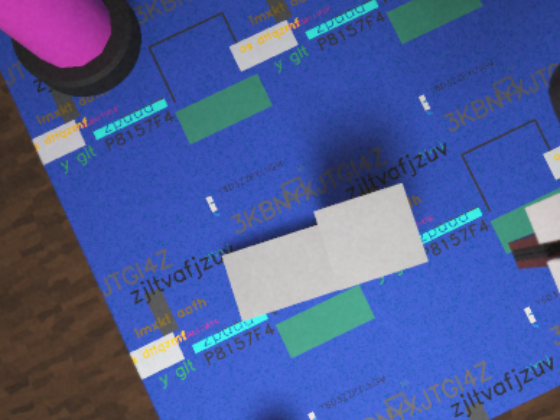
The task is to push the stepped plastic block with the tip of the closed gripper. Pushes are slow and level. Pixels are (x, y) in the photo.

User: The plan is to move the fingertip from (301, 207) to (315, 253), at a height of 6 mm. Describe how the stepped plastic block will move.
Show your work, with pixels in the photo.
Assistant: In the photo, it goes mostly down.
The center of mass is at (353, 247).
The push's line passes left of the center of mass.
Pushing down, left of the center of mass, turns it counterclockwise.
Answer: It slides, and turns counterclockwise by about 30° (seen from above).
